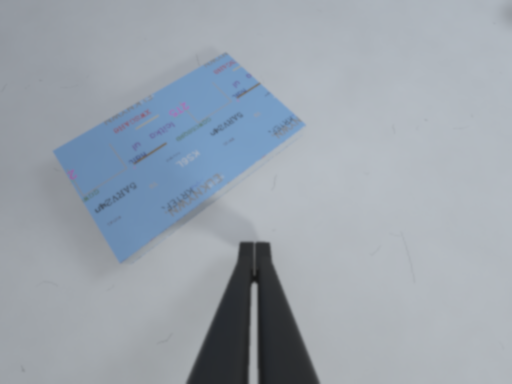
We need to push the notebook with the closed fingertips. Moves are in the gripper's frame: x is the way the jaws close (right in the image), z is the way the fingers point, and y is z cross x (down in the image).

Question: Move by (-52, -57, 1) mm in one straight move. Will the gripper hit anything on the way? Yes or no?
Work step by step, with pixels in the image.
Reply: Path of the gripper's tip: (254, 248) to (150, 146)
Height above the table: 6 mm to 43 mm
Nothing is in the way.
Answer: No
